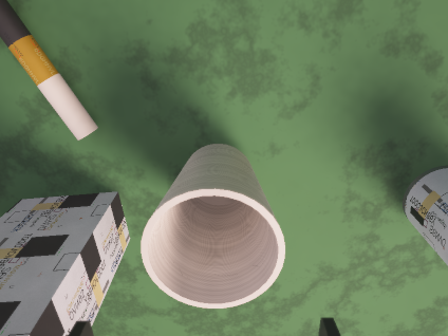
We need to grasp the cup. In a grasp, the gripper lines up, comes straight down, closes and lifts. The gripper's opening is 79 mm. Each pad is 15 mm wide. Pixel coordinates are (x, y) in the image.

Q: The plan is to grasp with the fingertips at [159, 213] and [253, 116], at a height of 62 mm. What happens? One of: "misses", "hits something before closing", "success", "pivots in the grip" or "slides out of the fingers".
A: hits something before closing
